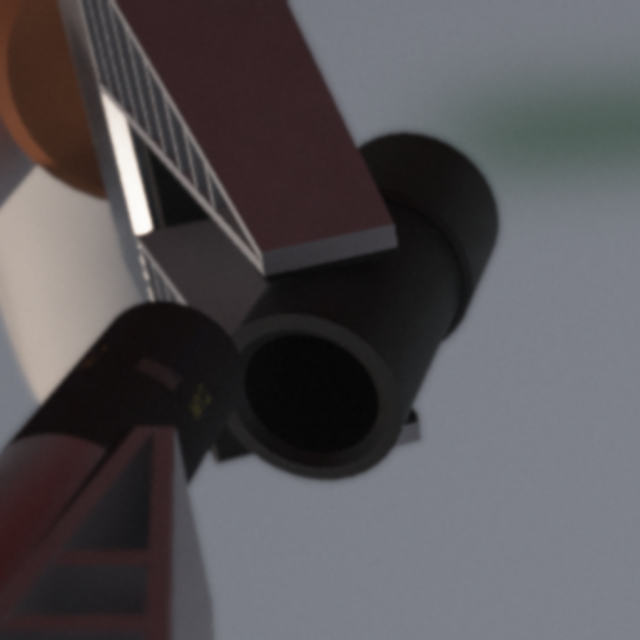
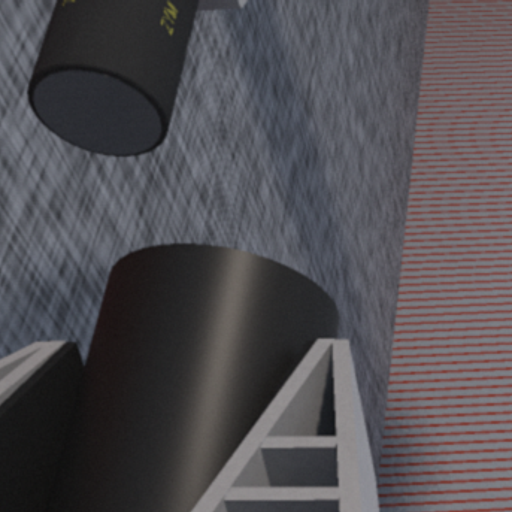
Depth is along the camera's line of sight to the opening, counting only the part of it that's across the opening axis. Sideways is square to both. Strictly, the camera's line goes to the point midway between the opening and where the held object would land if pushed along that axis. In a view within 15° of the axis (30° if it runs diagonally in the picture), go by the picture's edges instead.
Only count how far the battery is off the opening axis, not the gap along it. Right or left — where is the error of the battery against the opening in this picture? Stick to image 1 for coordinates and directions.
Left

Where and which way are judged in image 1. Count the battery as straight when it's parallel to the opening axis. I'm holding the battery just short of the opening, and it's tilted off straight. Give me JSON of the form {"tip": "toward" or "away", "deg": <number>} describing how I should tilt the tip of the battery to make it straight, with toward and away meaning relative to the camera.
{"tip": "toward", "deg": 6}

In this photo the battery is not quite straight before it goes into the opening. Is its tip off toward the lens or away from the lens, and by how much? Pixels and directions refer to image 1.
Away from the lens, 6°

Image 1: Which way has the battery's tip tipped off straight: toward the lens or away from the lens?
Away from the lens, by 6°.

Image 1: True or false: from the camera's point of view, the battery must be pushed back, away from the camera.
True

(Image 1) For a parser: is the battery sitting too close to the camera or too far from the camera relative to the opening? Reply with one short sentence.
It is too close to the camera.

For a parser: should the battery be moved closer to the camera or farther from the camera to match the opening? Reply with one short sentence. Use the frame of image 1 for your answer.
It should be moved farther from the camera.
